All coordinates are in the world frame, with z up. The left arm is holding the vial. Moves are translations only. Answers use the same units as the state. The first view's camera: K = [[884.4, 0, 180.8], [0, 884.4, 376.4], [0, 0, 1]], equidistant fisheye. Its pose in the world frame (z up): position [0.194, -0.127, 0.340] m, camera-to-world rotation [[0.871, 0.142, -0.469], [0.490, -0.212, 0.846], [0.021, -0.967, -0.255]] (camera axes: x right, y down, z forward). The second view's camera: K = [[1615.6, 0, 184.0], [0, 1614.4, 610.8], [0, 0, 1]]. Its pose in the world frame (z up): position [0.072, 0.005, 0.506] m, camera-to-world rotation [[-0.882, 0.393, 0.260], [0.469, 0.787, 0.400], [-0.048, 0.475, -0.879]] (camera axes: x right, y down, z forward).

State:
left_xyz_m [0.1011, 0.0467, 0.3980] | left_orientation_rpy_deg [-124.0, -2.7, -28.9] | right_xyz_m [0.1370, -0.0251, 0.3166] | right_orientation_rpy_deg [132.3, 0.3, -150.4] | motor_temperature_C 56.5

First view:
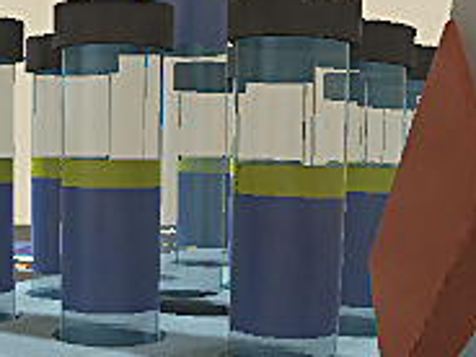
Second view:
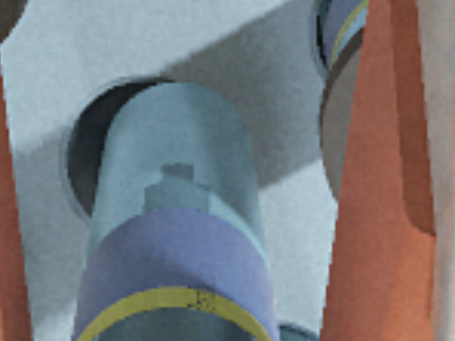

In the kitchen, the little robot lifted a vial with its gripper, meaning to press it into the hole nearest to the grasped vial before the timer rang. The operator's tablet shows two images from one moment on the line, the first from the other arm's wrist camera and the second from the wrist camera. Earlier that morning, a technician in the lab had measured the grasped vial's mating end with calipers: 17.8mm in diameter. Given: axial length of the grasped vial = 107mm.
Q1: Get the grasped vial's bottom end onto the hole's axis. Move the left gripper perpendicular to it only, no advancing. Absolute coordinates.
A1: [0.1056, 0.0461, 0.3980]
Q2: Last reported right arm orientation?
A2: [132.3, 0.3, -150.4]
